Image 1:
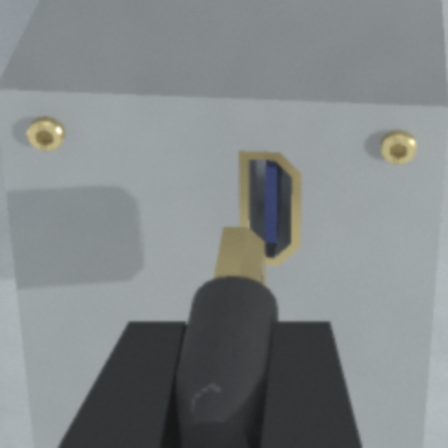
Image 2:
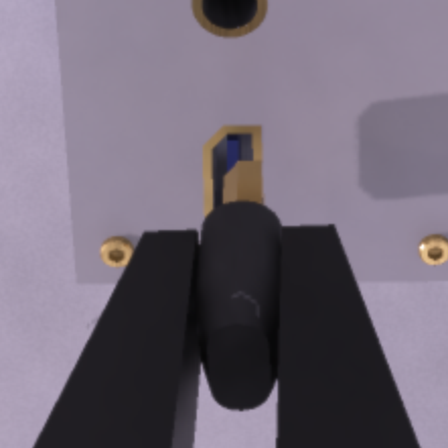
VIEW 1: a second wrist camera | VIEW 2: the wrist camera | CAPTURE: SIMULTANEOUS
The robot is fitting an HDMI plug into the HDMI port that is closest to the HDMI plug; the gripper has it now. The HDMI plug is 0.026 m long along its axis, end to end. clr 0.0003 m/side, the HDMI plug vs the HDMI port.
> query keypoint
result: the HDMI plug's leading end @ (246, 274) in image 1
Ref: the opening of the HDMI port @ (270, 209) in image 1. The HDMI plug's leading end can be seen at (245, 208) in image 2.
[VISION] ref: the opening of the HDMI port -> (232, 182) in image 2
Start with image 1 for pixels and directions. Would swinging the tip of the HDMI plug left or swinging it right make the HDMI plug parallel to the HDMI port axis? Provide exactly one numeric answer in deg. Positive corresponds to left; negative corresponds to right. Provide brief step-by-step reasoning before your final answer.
Tip at (246, 274)
20 mm back along its center line: (224, 412)
If it were straight, that would be at (226, 412)
The difference has a component of 1.5 px left
At about 10.12 px/mm, that's 1.5 / 10.12 = 0.1 mm
Its back end leans asin(0.1 / 20) = 0° that way
=> 0

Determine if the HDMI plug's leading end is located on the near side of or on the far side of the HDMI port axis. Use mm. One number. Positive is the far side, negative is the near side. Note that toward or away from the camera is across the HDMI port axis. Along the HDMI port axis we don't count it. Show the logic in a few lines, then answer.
Image 1: tip at (246, 274), HDMI port at (270, 209)
Image 2: tip at (245, 208), HDMI port at (232, 182)
Let g be the gap along the axis, d the offset away from image 1's camera, and s the offset to the right in image 1
s ≈ -1.6 mm
In image 1 it looks 7.4 mm out along the axis: 0.63 g + 0.78 d + 0.01 s = 7.4
In image 2 it looks 3.0 mm out along the axis: 0.59 g - 0.81 d - 0.03 s = 3.0
Solving: g = 8.6 mm, d = 2.6 mm
=> 2.6

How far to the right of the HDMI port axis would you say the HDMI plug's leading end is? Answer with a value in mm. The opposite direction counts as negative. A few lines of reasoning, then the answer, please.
Tip at (246, 274), HDMI port at (270, 209)
Gap along the axis ≈ 8.6 mm
Pushed straight in, it lands at (254, 225)
Its miss has a component of 13.8 px left
Scale that way ≈ 8.45 px/mm
Offset = 13.8 / 8.45 = 1.6 mm
=> -1.6

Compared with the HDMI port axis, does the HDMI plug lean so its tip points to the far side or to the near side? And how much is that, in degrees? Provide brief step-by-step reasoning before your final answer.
If it were straight, the HDMI plug would be seen about 42° from end-on
It's seen about 42° from end-on
Its back end leans 42 - 42 = 0°
=> 0°
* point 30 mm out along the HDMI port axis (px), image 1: (244, 406)
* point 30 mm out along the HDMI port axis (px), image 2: (221, 352)
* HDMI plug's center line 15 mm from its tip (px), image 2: (242, 293)
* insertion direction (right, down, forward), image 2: [-0.04, -0.43, 0.90]
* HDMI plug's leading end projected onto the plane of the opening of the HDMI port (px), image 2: (248, 166)
